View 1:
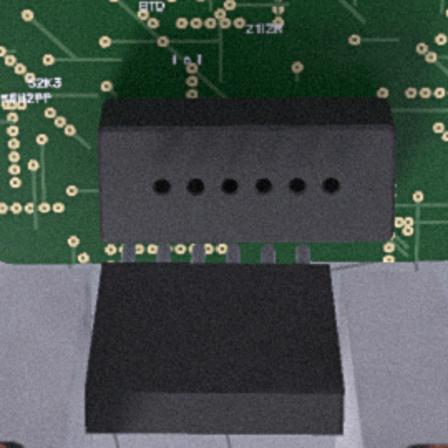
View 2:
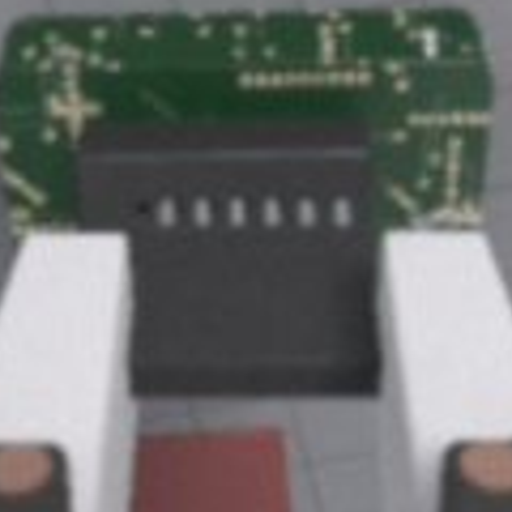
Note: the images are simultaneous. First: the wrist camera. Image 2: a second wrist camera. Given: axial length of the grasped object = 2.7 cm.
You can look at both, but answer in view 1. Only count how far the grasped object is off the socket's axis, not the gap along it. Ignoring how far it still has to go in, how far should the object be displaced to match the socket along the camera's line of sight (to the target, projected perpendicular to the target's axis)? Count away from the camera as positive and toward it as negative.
-4 mm
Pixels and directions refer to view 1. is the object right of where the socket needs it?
no
